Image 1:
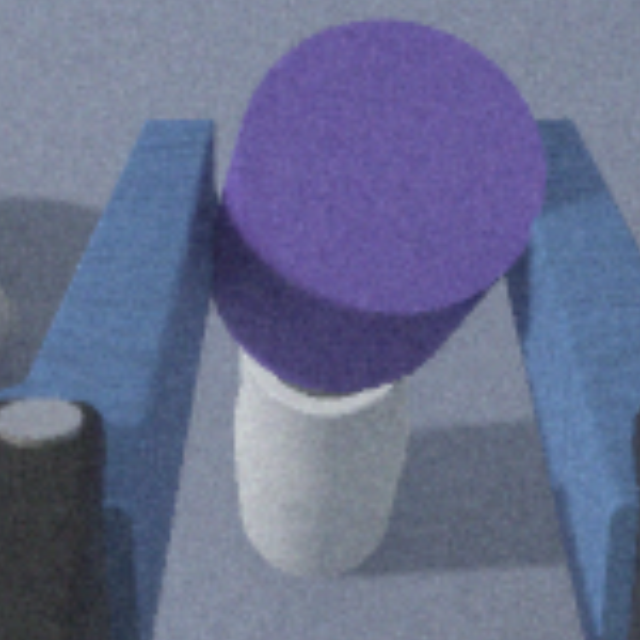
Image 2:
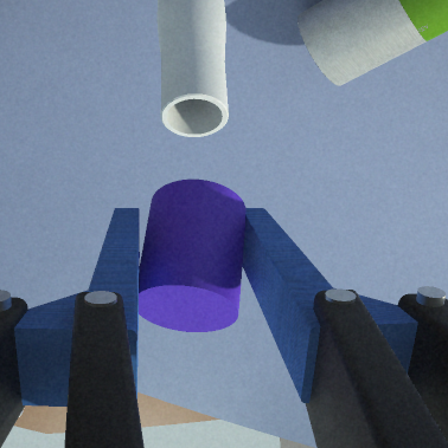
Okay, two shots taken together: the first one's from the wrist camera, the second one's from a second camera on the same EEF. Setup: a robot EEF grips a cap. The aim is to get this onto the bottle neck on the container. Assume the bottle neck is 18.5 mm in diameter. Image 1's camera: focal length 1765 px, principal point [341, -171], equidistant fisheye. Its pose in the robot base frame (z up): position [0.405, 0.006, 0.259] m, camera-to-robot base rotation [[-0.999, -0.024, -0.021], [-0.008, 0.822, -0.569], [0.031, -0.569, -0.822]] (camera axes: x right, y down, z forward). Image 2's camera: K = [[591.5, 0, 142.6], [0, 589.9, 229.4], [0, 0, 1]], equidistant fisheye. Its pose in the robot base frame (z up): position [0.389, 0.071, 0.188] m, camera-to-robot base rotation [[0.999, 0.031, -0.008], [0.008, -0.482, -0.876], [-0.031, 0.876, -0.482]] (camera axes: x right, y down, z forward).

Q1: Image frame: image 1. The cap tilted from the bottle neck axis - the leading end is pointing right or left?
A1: left
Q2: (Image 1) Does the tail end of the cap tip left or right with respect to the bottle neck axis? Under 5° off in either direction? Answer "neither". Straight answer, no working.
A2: right
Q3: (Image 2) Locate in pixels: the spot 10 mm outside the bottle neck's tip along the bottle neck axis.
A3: [195, 146]
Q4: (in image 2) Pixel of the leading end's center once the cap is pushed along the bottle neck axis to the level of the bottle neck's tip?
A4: [196, 105]
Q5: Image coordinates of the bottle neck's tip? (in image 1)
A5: [329, 329]
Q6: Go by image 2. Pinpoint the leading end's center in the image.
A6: [198, 208]
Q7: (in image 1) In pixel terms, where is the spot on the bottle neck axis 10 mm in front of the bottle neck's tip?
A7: [331, 297]
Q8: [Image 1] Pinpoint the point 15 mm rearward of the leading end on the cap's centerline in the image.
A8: [366, 212]
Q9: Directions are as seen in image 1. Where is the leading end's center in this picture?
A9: [337, 265]
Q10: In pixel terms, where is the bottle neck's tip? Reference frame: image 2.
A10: [194, 117]
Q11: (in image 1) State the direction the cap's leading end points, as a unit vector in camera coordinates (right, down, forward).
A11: [-0.15, 0.50, 0.85]
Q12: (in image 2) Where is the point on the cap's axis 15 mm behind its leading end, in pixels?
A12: [191, 262]
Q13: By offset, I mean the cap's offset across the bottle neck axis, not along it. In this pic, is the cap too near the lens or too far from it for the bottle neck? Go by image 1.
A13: Too near
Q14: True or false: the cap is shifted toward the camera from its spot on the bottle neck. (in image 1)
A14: True
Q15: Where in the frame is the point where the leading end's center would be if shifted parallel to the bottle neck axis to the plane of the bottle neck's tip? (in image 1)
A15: [328, 373]
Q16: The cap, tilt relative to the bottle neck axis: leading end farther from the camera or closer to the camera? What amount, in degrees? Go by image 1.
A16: 4° farther
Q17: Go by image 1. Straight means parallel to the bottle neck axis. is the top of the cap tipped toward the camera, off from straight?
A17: yes
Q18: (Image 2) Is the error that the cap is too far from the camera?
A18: No
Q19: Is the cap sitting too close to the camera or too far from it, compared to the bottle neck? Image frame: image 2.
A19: Too close
